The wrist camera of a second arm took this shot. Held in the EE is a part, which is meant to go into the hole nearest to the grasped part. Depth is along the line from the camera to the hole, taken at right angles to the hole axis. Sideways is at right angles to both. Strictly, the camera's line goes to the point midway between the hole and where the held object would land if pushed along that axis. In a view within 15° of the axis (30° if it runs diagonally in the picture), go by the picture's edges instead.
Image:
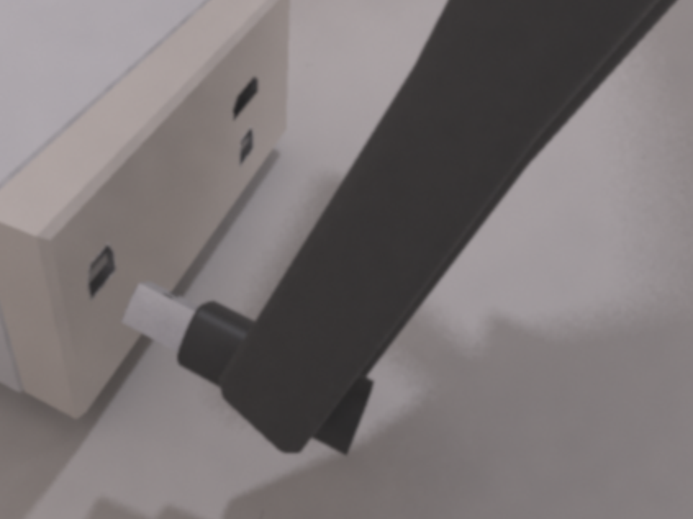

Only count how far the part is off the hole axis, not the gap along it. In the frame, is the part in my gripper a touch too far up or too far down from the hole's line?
down
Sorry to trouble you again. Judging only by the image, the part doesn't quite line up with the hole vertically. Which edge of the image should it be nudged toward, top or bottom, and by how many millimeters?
Top, 3 mm
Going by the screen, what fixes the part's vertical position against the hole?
Bring it higher
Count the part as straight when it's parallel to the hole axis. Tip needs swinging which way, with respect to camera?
Away from the camera.
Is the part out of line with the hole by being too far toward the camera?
Yes
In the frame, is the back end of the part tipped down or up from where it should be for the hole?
down
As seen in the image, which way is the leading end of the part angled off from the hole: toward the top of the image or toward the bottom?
top
